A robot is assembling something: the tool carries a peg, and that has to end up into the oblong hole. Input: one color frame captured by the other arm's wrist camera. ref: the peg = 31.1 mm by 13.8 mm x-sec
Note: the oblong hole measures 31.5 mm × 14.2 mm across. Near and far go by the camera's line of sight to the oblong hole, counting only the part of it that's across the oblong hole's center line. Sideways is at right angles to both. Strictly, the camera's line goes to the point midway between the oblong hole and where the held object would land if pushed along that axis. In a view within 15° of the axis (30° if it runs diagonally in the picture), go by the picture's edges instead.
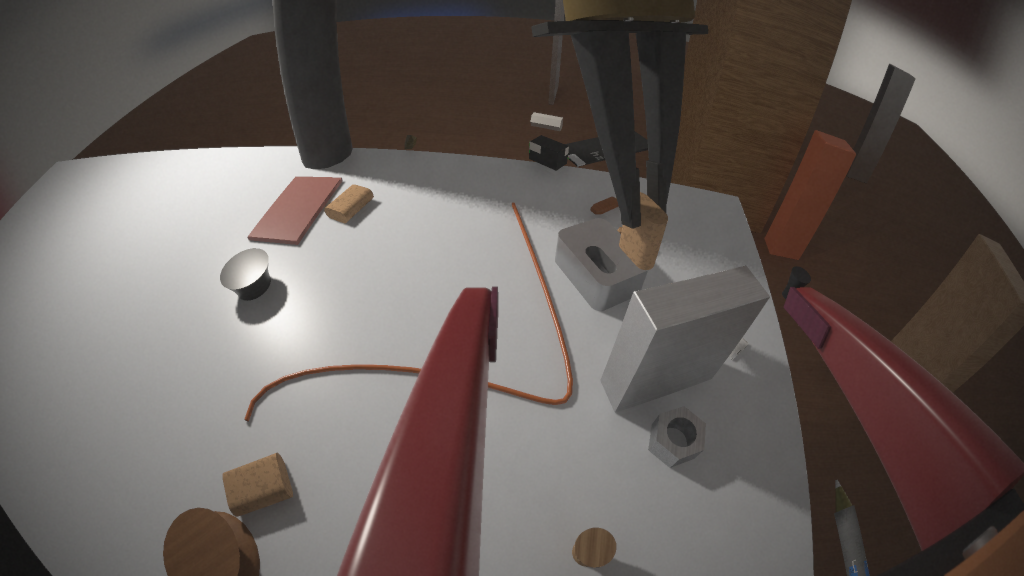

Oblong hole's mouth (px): [600, 259]
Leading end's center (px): [636, 253]
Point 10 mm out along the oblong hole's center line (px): [603, 249]
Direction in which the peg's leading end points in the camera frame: [0.05, 0.60, 0.80]
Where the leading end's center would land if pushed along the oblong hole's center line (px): [626, 284]
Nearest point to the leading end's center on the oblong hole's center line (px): [608, 228]
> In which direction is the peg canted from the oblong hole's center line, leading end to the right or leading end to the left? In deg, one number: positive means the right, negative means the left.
2
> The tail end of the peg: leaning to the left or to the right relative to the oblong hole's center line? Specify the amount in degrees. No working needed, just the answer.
2° left
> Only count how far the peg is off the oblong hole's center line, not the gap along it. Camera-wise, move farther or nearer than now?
Farther
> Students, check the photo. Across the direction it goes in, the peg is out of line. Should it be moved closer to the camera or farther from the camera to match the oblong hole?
Farther
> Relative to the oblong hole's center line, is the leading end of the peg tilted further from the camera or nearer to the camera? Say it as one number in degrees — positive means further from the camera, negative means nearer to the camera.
6
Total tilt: 6°
